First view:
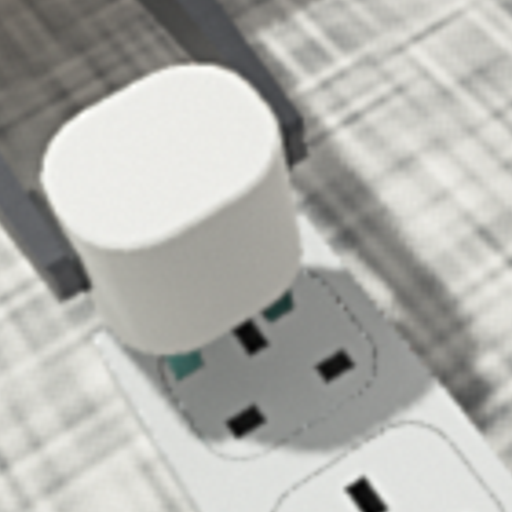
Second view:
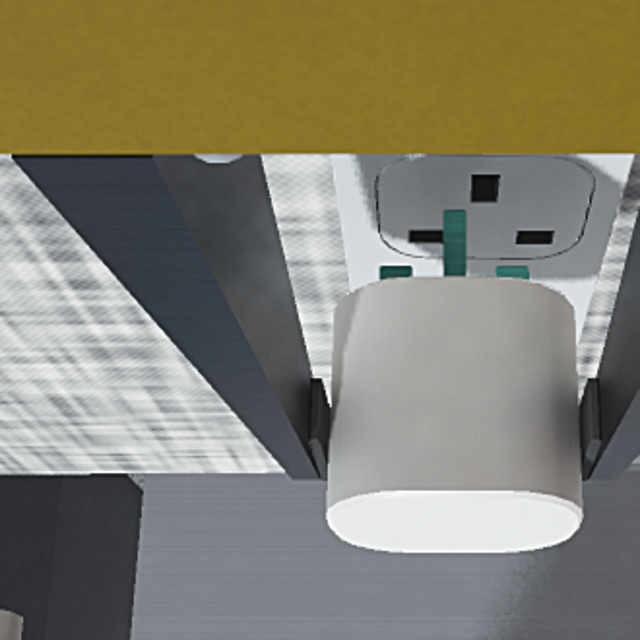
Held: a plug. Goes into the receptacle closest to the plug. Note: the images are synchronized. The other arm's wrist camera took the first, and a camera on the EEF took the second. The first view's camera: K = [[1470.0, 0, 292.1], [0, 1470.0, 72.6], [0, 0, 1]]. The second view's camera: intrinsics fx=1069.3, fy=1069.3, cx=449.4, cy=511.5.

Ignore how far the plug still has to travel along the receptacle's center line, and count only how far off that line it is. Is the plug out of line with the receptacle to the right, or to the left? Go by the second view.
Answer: left

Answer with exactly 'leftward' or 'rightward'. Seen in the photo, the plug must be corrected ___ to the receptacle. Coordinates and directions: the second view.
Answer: rightward

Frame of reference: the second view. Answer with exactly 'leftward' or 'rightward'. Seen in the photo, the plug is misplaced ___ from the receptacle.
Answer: leftward

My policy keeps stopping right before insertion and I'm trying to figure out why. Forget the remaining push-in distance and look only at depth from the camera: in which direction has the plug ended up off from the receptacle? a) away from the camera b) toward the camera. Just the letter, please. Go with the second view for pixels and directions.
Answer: b
